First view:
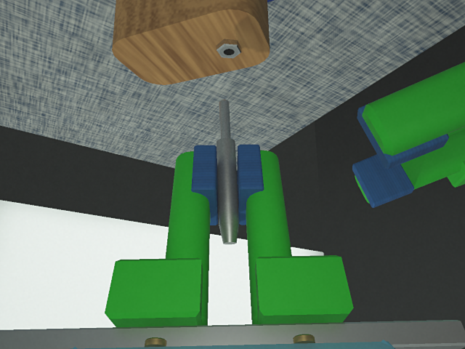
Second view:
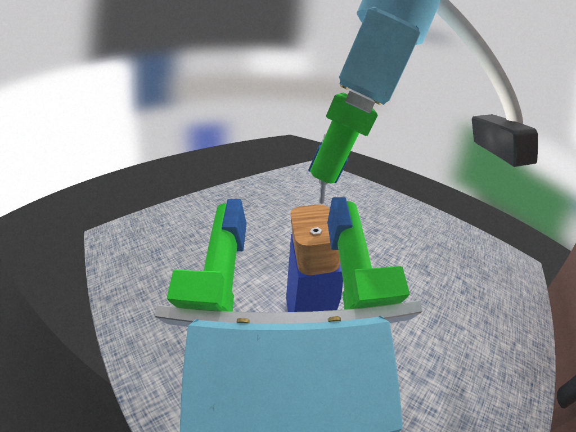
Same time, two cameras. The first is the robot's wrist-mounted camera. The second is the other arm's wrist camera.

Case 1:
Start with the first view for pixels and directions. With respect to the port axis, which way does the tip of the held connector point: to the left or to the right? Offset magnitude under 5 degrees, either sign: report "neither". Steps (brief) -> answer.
Tip at [224, 101]
50 mm back along its center line: [229, 226]
If it were straight, that would be at [225, 228]
The difference has a component of 3.5 px to the right
At about 2.85 px/mm, that's 3.5 / 2.85 = 1.2 mm
Its rear end leans asin(1.2 / 50) = 1° that way, so its tip points to the left
Answer: neither

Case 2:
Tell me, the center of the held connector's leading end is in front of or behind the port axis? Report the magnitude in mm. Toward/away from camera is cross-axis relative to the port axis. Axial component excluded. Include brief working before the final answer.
The first view: tip at [224, 101], port at [229, 52]
The second view: tip at [321, 202], port at [315, 230]
Let g be the gap along the axis, d the offset away from the first view's camera, and s the offset to the right in the first view
s ≈ -2.4 mm
In the first view it looks 18.4 mm out along the axis: 0.82 g + 0.57 d + 0.01 s = 18.4
In the second view it looks 5.2 mm across the axis (right is positive): -0.98 d - 0.19 s = 5.2
Solving: g = 25.8 mm, d = -4.8 mm
Answer: 4.8 mm in front

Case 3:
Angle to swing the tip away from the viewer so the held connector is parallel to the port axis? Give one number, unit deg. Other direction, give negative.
-6

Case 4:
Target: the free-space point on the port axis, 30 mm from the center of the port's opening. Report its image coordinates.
[230, 116]

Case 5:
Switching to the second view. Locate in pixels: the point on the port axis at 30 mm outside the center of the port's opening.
[314, 199]

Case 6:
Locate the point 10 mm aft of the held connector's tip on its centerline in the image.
[322, 191]

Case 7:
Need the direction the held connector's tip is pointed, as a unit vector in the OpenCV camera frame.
[-0.01, 0.82, 0.57]

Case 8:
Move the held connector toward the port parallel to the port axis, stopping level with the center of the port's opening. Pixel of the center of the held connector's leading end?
[321, 229]

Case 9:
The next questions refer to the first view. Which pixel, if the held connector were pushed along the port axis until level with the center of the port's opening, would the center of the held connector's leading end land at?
[223, 45]

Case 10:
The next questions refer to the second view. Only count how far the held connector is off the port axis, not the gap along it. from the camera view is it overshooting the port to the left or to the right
to the right
